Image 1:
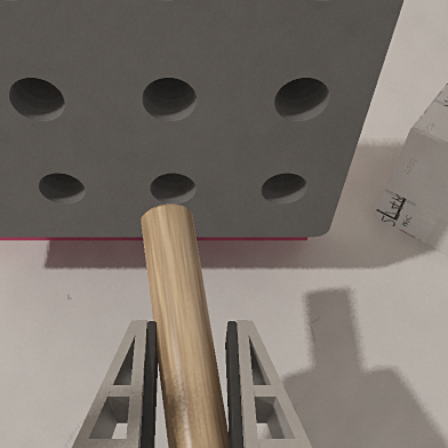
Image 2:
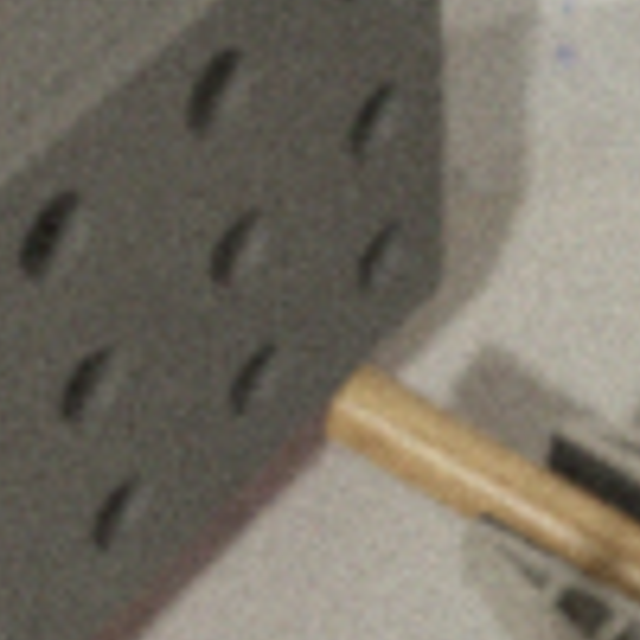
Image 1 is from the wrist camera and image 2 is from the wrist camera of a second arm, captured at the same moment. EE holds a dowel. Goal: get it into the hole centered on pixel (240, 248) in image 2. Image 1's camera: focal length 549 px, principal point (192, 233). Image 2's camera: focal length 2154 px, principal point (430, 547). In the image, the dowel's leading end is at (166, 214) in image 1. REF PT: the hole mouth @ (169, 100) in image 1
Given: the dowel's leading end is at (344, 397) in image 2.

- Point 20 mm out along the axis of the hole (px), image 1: (166, 178)
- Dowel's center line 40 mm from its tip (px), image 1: (197, 432)
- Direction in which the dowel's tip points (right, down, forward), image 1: [-0.15, -0.90, 0.42]
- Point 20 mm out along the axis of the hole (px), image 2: (377, 332)
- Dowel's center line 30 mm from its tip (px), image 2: (564, 529)
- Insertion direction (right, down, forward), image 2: [-0.79, -0.51, 0.34]
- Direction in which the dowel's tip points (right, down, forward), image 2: [-0.85, -0.51, 0.08]
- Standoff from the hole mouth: 15.1 mm
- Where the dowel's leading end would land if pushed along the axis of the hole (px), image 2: (246, 336)
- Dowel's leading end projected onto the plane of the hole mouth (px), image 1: (168, 159)
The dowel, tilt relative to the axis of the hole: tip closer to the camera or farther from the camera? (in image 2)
Closer
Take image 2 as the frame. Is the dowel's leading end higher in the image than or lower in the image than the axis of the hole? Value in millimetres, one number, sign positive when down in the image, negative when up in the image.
+8.3
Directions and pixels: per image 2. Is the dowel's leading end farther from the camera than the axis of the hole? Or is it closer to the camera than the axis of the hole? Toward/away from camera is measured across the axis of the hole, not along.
Farther
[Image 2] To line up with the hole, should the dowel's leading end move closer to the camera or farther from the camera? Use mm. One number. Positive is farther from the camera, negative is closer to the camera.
-12.9
